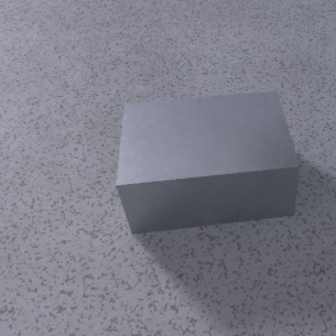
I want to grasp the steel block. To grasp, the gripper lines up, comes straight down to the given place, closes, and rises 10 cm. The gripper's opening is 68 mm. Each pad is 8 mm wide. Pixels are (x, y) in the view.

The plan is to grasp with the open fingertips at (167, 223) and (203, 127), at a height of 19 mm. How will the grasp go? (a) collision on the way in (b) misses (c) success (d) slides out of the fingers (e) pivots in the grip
a
